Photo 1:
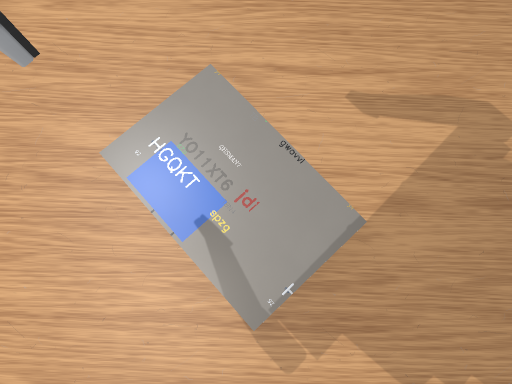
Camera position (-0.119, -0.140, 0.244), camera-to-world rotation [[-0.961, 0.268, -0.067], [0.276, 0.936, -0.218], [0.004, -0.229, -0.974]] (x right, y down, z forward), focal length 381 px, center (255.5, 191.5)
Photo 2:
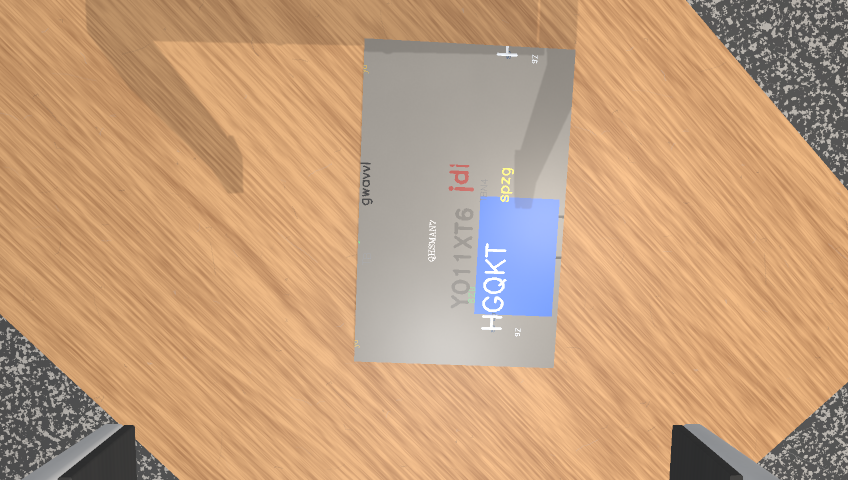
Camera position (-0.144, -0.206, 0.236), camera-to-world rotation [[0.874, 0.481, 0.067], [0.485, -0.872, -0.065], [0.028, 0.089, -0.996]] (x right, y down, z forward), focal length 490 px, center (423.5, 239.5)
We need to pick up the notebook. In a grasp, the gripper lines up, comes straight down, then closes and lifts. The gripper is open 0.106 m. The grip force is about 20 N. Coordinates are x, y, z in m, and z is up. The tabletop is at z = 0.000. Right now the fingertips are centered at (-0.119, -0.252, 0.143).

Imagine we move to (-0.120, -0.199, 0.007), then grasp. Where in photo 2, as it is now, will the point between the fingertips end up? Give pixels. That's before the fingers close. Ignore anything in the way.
(461, 208)

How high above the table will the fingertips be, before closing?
0.007 m

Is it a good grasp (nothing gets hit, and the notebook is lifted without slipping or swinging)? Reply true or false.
true

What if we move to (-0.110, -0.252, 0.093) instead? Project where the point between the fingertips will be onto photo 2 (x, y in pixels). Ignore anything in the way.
(436, 385)

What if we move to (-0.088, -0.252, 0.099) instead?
(501, 426)
